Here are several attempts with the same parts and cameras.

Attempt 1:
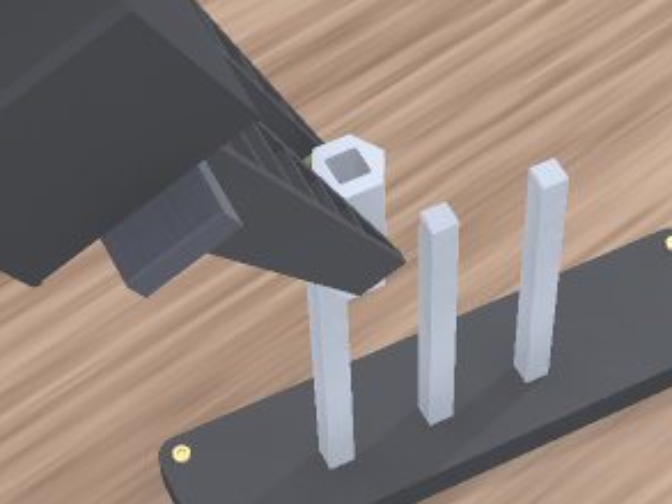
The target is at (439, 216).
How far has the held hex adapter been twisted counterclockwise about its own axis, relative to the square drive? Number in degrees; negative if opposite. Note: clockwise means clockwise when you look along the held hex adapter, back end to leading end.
1
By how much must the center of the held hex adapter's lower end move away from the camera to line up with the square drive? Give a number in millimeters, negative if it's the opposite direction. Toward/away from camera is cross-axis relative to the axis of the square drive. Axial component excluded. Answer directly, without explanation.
14.7
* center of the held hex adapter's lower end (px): (352, 269)

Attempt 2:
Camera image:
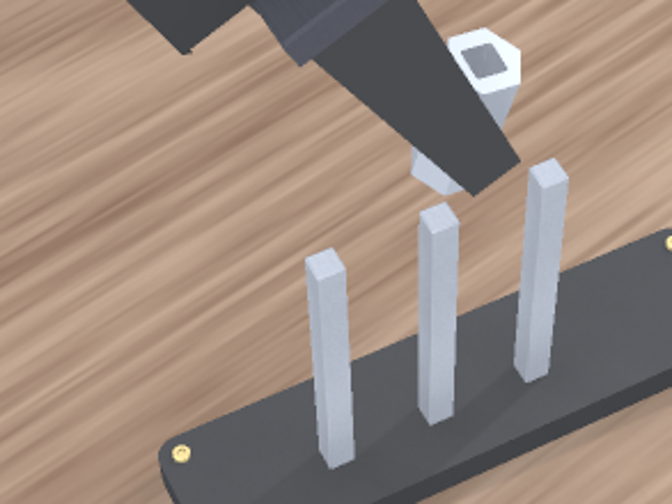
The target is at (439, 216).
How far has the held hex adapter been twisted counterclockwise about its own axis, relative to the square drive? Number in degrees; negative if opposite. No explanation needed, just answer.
1
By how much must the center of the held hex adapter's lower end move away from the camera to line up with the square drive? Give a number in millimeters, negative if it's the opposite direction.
4.8
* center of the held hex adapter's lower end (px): (445, 164)

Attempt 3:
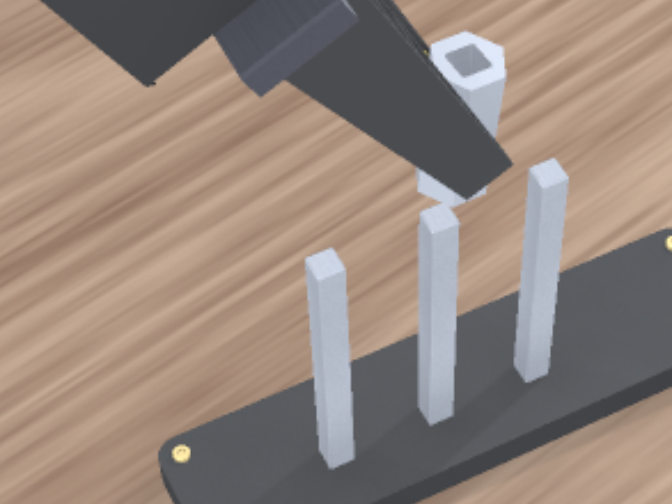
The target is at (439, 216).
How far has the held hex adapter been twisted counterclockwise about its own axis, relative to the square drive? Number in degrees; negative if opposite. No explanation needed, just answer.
5
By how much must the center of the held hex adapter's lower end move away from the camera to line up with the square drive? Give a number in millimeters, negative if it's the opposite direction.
4.1
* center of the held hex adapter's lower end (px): (450, 178)

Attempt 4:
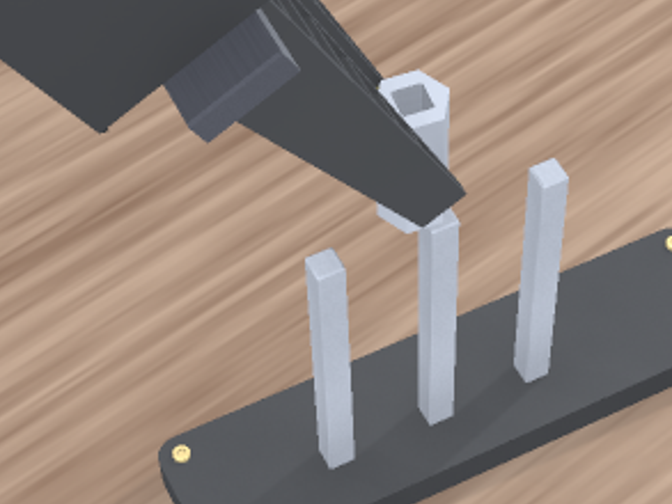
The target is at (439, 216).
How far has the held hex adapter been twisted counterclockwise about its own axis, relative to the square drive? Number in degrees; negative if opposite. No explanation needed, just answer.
-6
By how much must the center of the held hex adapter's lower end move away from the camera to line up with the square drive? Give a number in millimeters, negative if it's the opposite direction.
-1.4
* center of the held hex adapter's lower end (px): (412, 204)

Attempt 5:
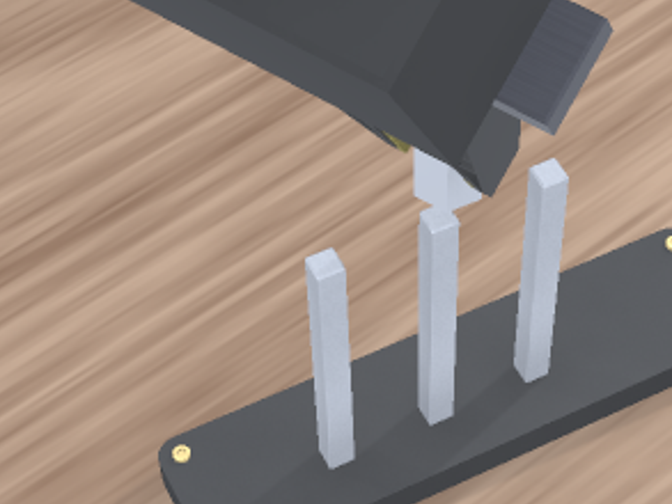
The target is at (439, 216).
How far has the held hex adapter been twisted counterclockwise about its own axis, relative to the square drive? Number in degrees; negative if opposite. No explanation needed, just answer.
-1
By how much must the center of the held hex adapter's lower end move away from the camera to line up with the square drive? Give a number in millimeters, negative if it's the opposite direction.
-0.6
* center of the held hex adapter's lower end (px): (448, 183)

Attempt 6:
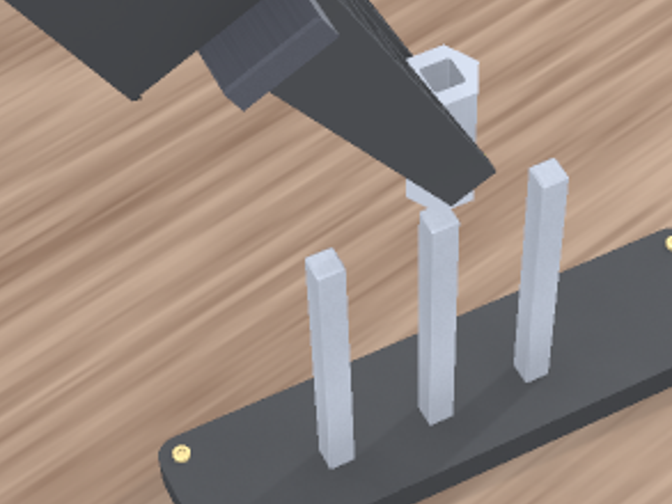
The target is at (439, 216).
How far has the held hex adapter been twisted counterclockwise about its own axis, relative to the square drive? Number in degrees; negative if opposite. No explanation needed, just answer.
0
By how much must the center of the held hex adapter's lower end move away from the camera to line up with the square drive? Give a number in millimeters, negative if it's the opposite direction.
0.0
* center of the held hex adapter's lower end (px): (440, 184)

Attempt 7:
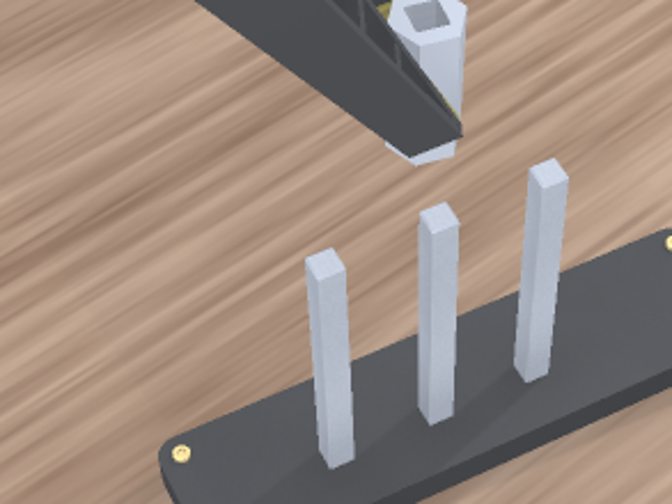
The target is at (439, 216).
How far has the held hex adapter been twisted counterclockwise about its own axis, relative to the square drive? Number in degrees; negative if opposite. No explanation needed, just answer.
-7
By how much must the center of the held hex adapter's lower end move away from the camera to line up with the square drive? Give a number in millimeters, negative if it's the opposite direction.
1.7
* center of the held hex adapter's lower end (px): (422, 137)

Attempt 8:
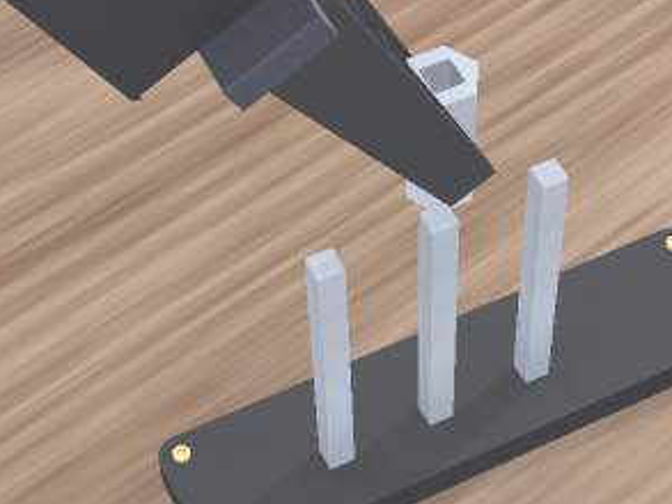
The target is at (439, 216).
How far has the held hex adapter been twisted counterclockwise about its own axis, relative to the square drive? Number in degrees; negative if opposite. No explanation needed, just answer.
0
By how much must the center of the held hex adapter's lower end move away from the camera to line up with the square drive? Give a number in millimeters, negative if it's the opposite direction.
0.0
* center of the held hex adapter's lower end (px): (439, 184)
